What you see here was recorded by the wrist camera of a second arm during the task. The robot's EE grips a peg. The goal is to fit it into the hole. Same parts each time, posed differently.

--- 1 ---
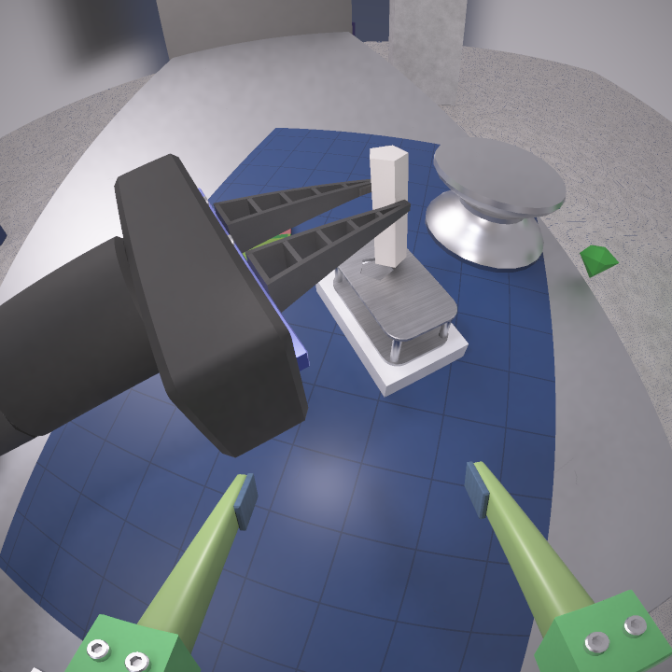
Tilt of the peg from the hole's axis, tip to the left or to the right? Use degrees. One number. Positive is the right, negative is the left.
4

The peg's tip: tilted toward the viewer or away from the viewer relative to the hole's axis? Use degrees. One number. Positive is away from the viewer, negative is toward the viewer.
-3

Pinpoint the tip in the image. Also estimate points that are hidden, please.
[389, 256]

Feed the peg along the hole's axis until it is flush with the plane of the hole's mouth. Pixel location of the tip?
[388, 261]

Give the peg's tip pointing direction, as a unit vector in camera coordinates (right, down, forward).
[0.10, 0.61, 0.78]

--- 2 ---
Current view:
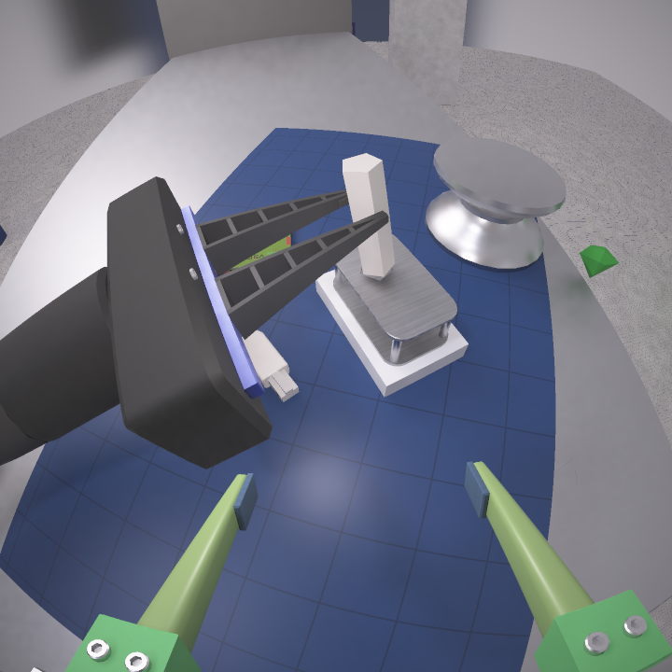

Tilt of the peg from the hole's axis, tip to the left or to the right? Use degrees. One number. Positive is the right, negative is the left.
9

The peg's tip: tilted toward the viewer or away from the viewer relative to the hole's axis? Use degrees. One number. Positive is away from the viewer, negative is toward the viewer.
0

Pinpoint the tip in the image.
[377, 265]

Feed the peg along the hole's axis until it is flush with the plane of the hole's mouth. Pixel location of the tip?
[377, 270]

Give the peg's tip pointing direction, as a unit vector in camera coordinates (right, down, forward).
[0.19, 0.58, 0.79]

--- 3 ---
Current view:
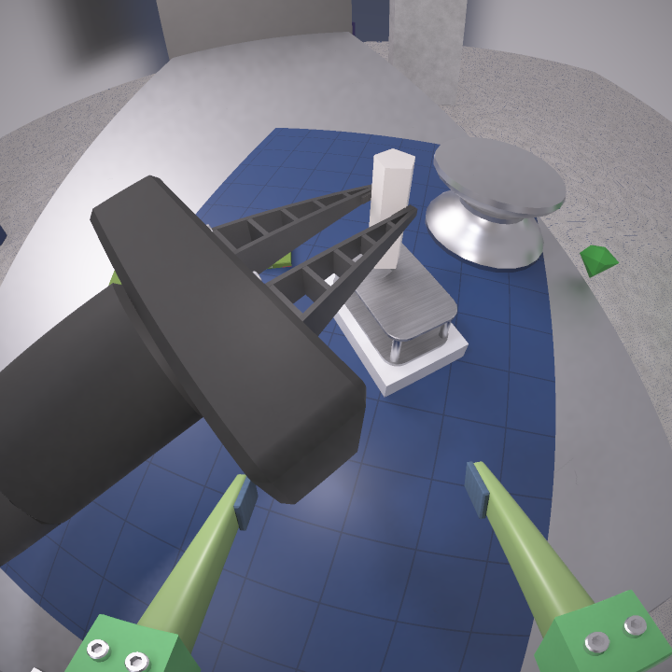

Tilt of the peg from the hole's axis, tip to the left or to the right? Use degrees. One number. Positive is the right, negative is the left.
-2

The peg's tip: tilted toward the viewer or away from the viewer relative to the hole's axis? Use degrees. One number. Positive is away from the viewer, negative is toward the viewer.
3

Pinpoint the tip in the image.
[383, 258]

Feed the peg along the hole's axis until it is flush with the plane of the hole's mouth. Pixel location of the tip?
[383, 265]

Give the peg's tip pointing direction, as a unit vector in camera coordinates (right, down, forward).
[0.01, 0.53, 0.85]

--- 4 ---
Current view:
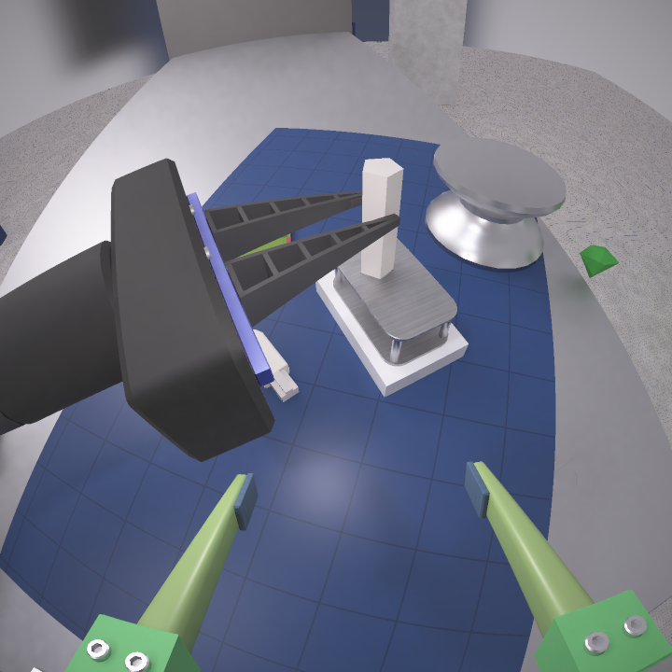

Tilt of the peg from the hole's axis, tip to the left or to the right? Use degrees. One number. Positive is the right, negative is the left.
0

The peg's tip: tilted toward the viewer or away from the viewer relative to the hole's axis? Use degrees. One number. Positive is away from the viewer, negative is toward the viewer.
0

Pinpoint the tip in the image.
[376, 266]

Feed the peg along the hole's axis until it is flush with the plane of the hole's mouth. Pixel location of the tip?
[376, 268]

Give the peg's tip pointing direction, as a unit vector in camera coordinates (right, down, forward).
[0.03, 0.57, 0.82]

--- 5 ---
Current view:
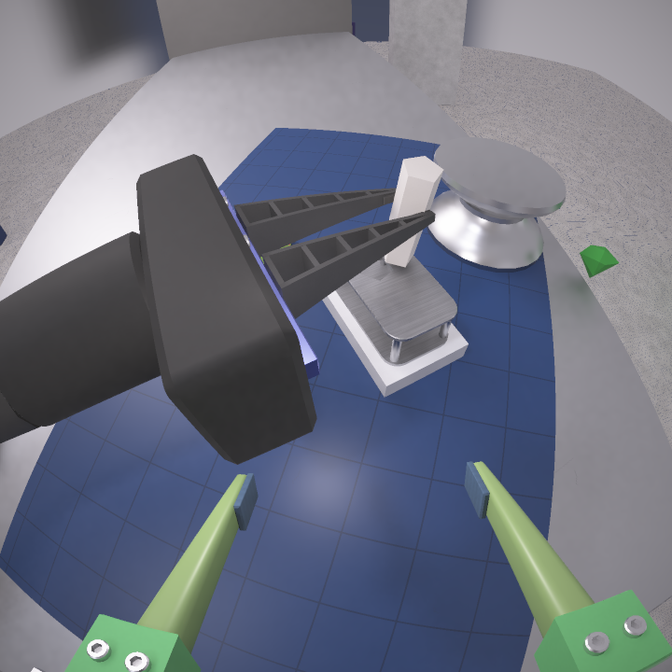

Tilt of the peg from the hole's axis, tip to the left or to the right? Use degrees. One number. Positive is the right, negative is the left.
-6

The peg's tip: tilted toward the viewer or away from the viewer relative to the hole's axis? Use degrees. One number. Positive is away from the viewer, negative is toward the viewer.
9

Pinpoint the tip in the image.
[397, 254]

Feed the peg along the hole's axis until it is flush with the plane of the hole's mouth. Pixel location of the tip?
[396, 259]

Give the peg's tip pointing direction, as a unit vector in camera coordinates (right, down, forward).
[-0.05, 0.42, 0.91]

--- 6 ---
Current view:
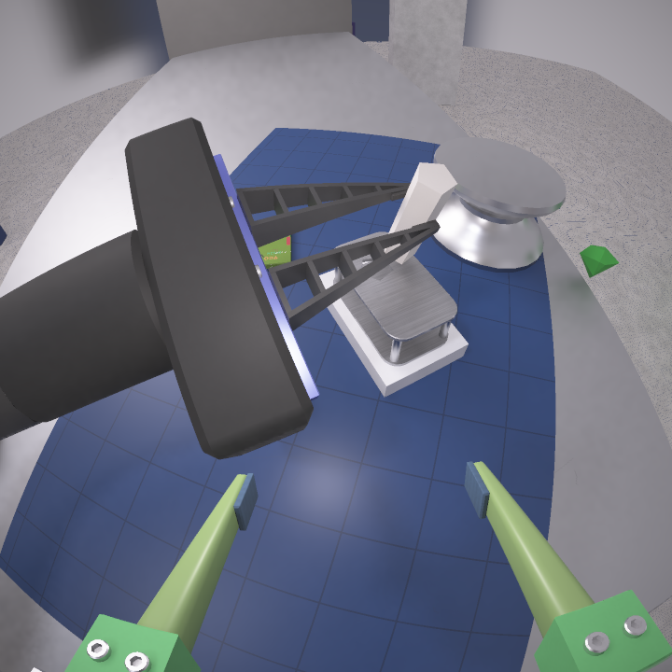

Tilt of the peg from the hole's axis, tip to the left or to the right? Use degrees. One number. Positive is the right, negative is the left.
-11

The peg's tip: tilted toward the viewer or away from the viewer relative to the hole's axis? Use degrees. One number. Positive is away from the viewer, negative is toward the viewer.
17

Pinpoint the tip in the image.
[398, 249]

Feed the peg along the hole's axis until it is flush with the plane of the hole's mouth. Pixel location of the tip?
[397, 258]

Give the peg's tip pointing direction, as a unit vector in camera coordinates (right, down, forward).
[-0.11, 0.29, 0.95]
